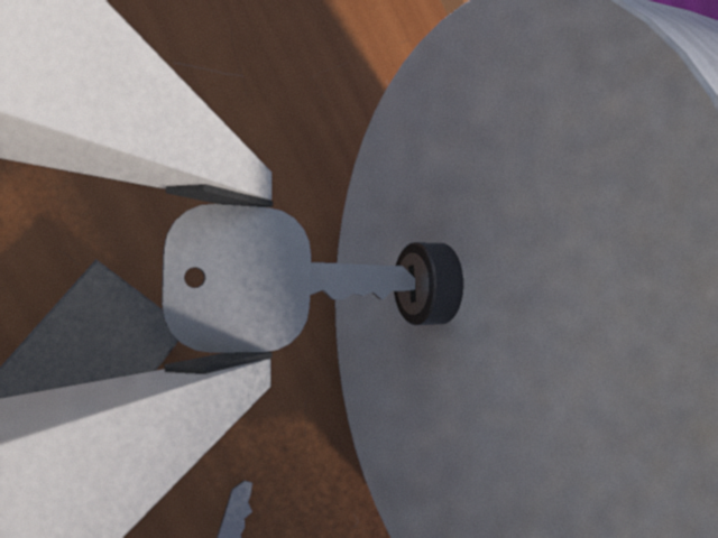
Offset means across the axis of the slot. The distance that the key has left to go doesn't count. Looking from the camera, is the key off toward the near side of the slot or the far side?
Near side
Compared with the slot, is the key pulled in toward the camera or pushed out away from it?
Pulled in
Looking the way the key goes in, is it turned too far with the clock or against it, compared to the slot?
With it
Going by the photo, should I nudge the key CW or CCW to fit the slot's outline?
Nudge it 7.1° CCW.
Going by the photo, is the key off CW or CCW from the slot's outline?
It's off 7.1° CW.
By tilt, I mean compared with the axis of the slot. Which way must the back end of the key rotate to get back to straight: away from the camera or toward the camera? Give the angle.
Toward the camera, 4.9°
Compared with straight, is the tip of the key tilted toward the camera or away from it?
The tip is tilted 4.9° toward the camera.
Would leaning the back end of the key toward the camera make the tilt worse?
No
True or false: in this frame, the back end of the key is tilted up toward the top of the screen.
True
